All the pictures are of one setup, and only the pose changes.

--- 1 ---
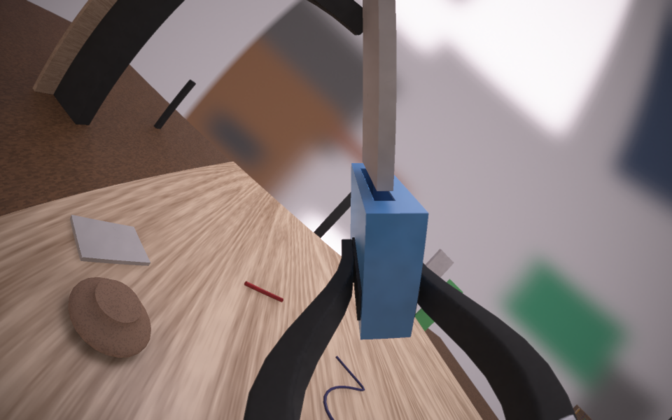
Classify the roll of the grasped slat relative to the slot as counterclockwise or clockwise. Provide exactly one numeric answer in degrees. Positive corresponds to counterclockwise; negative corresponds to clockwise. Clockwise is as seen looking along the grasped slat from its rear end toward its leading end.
0
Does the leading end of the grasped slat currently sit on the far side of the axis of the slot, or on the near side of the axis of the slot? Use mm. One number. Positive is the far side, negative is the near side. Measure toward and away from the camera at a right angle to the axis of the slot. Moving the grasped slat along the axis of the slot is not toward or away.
0.0
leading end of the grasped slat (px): (374, 173)
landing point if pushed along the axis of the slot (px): (374, 180)
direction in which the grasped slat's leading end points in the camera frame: [0.00, 0.95, 0.32]

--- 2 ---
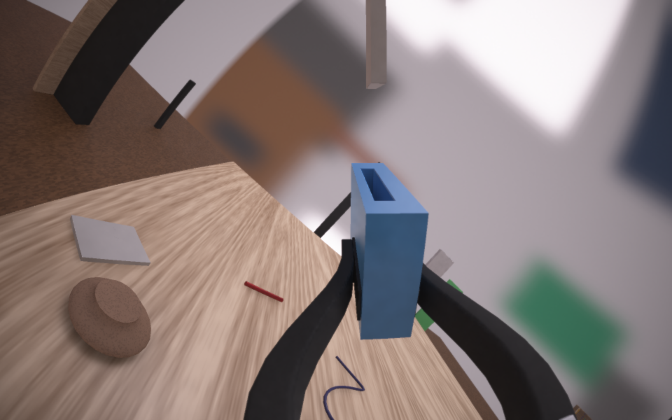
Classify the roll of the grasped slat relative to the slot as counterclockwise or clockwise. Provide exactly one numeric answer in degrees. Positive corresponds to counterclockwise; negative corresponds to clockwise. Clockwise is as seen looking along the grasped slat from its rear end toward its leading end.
-4
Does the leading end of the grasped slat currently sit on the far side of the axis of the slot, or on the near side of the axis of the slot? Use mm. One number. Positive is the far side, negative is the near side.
12.7
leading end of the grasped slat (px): (374, 86)
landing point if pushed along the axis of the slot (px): (372, 174)
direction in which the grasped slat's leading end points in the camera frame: [0.00, 0.93, 0.36]

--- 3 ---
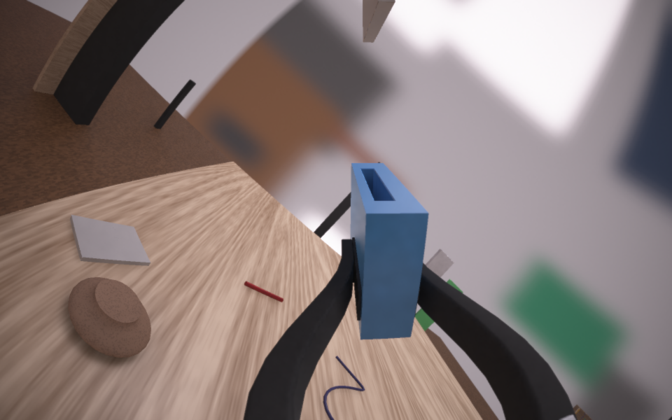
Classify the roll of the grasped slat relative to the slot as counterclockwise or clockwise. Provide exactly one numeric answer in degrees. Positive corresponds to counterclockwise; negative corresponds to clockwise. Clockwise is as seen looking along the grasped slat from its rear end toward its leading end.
0
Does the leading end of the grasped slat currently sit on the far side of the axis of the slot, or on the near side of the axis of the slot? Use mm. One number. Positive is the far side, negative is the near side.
0.0
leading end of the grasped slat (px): (375, 26)
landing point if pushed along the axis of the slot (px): (374, 180)
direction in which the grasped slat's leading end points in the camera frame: [0.00, 0.95, 0.31]

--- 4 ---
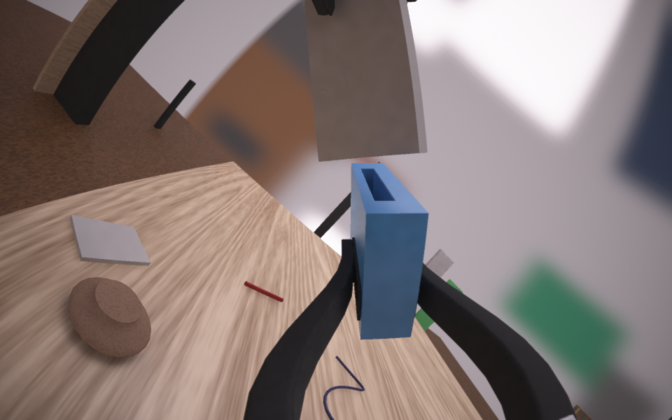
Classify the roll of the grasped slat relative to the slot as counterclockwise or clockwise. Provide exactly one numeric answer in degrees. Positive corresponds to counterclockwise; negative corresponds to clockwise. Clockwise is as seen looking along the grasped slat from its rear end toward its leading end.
42
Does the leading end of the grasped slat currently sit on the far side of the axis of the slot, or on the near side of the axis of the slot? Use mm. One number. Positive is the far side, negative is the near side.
1.1
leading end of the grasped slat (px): (365, 157)
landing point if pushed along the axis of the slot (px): (365, 180)
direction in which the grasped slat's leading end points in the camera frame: [0.09, 0.98, 0.15]

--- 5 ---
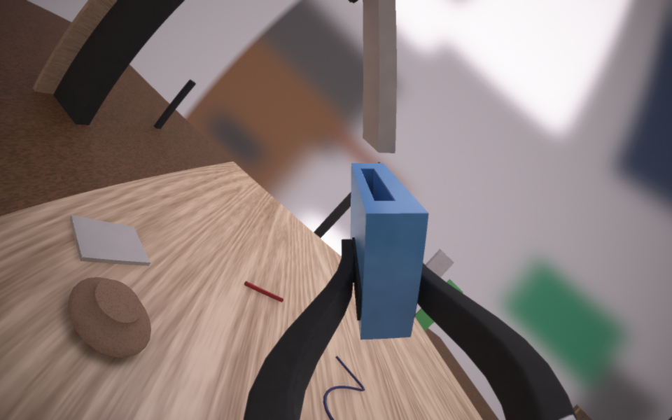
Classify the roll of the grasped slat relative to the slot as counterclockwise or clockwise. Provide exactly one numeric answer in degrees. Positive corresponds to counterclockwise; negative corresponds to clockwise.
0
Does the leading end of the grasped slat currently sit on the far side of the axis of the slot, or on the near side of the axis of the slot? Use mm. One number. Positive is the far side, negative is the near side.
0.0
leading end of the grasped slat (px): (375, 144)
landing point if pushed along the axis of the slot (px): (374, 180)
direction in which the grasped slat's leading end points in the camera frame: [0.00, 0.95, 0.31]

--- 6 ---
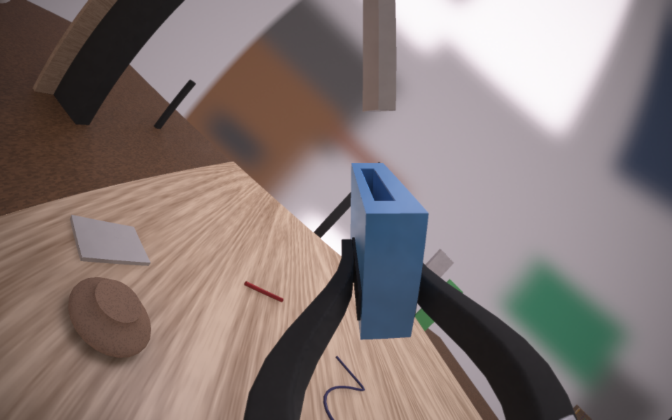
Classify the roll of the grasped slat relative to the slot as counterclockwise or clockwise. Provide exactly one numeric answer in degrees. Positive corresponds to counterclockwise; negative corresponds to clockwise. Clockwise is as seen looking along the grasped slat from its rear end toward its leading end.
0
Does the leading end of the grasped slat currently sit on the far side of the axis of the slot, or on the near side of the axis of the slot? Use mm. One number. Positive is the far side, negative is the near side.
-0.3
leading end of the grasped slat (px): (375, 111)
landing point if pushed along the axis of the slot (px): (373, 181)
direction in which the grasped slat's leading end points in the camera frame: [0.00, 0.95, 0.31]

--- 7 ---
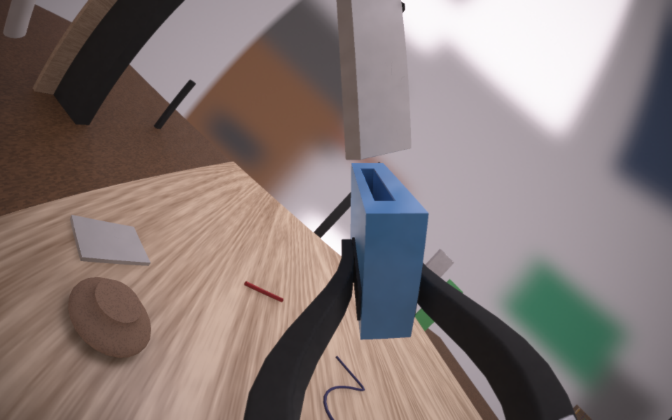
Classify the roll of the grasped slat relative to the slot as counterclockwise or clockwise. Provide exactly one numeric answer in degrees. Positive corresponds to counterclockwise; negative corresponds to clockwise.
-30
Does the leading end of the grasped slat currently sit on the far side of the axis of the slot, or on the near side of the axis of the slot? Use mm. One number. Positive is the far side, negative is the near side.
-2.1
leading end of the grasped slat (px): (385, 152)
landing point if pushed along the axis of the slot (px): (384, 182)
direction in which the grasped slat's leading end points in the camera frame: [0.06, 0.97, 0.25]

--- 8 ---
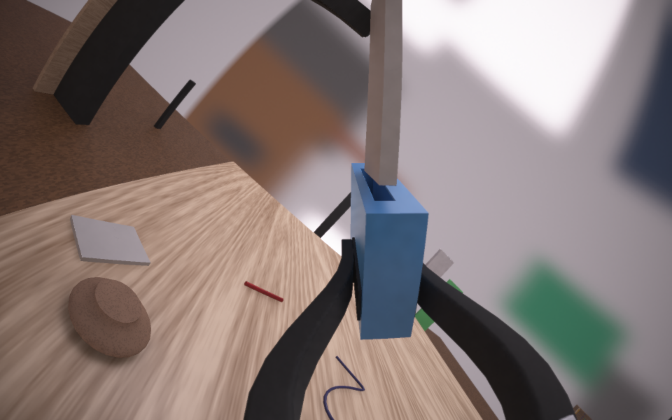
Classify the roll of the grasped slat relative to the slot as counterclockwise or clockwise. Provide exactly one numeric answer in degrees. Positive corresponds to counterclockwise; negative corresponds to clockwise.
-1
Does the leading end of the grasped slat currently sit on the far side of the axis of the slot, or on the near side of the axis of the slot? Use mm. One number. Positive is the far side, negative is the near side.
-7.6
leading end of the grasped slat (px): (376, 176)
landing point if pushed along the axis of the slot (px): (376, 185)
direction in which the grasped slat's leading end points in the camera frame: [-0.05, 0.98, 0.20]
